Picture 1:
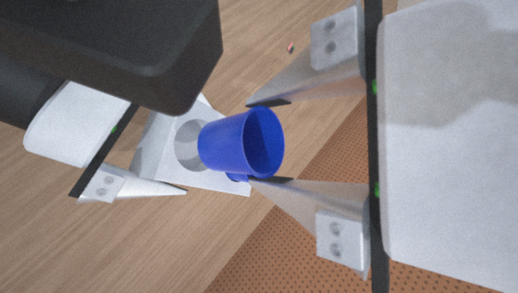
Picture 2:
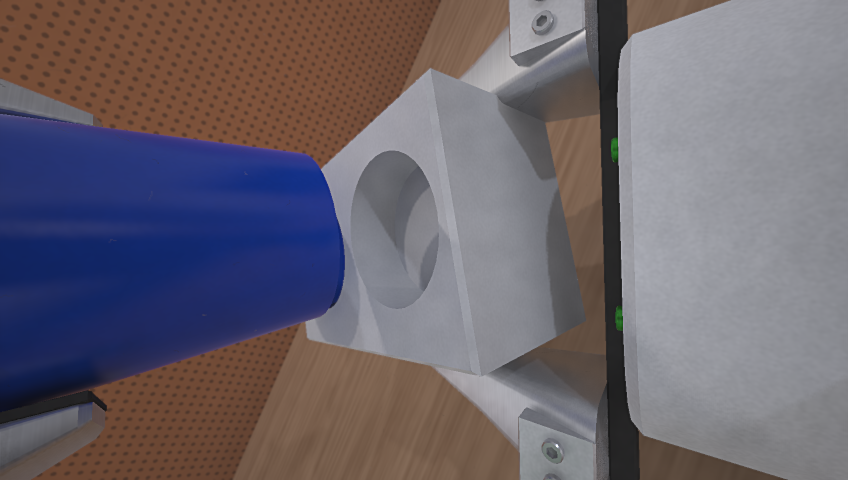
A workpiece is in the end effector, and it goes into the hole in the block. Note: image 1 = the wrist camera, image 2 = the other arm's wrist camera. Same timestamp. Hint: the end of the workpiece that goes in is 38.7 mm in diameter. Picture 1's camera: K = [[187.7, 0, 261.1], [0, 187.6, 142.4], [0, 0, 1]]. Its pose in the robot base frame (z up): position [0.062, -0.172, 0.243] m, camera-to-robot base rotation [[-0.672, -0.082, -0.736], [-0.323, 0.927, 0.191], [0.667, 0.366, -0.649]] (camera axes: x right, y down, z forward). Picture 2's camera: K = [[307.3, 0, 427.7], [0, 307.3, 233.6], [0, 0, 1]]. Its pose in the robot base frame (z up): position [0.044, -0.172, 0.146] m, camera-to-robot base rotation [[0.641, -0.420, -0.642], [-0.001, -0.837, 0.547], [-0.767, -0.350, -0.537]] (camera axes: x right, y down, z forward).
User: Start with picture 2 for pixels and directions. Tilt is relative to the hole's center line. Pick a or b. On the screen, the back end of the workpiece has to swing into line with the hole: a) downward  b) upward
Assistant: b
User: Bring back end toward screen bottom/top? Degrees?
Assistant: Toward screen top, 2°
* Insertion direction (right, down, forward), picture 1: [-0.80, 0.02, 0.61]
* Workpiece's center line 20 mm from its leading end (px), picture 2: [198, 245]
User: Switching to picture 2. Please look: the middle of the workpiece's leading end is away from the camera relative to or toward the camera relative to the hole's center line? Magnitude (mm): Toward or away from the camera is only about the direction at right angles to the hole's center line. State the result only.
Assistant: 2 mm away
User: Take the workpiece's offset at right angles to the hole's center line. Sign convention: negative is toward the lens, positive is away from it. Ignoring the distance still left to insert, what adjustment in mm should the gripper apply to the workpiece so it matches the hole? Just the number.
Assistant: -2
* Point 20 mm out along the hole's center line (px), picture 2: [314, 233]
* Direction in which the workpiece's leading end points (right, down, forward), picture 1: [-0.79, 0.07, 0.60]
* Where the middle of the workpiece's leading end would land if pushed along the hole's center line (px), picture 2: [381, 232]
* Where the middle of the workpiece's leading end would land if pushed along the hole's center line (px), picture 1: [201, 146]
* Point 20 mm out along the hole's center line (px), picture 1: [215, 145]
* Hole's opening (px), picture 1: [199, 145]
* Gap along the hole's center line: 22 mm
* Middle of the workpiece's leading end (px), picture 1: [219, 145]
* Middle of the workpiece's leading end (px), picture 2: [302, 236]
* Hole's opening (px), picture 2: [386, 230]
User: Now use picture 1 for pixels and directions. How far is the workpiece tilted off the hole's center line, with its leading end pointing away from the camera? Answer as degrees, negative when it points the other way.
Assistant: 0
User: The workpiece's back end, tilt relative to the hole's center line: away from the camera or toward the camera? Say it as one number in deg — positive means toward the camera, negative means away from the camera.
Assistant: 0
